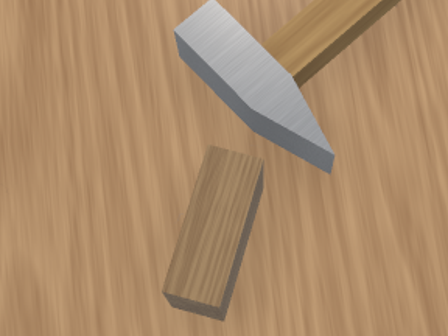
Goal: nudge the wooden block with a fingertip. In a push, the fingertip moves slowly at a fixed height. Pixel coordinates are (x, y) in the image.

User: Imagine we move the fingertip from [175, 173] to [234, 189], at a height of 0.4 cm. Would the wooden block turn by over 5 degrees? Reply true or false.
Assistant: true
